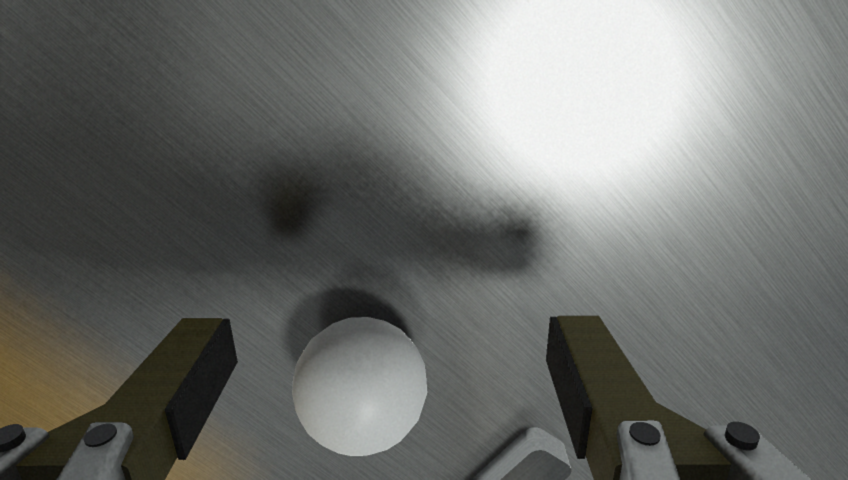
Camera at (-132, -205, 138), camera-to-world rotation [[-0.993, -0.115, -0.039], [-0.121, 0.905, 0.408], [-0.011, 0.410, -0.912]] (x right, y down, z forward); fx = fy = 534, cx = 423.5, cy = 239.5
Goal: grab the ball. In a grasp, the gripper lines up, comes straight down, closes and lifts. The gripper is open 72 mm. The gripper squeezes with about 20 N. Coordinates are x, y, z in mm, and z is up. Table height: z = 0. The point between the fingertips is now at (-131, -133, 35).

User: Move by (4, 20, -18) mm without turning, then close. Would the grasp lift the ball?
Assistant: Yes

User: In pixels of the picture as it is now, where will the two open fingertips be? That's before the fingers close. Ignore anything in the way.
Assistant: (244, 361) and (505, 360)

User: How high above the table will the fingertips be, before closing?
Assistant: 18 mm

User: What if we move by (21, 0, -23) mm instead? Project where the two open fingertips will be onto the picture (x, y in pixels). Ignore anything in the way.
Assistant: (182, 282) and (451, 279)
